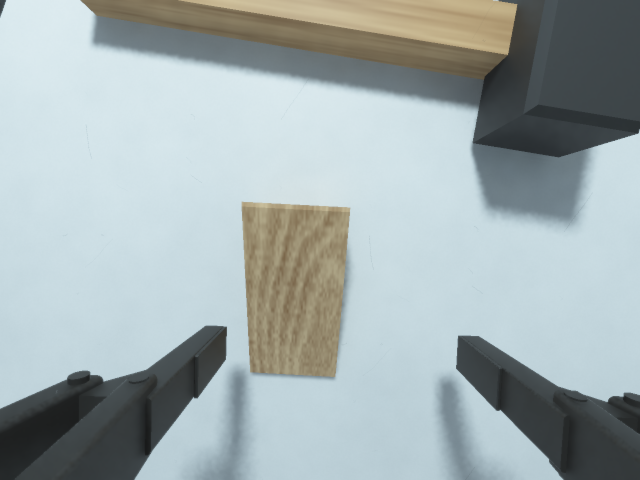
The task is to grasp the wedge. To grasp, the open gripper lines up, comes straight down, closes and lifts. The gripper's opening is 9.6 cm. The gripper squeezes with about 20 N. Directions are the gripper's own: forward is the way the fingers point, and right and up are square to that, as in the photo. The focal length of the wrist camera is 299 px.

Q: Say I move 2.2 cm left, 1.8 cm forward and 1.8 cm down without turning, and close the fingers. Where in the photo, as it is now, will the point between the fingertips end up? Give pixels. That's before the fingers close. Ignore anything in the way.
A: [291, 367]

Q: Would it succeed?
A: No.

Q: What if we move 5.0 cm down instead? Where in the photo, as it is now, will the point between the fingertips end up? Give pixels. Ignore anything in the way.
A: [336, 463]

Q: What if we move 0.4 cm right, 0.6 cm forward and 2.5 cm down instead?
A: [347, 398]
